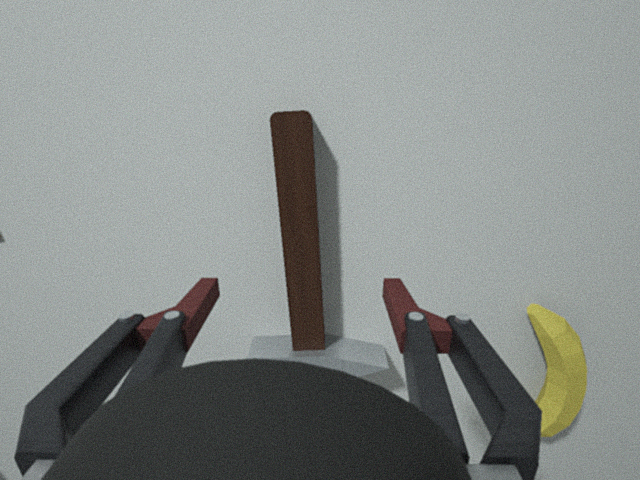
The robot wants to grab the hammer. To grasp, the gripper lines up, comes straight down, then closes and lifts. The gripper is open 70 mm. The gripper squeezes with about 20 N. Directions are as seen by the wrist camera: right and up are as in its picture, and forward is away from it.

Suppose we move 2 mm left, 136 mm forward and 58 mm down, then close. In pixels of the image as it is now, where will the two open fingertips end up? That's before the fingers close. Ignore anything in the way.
[266, 334] and [350, 334]

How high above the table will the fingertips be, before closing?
10 mm

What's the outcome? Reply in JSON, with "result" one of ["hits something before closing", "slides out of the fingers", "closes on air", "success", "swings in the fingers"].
{"result": "success"}
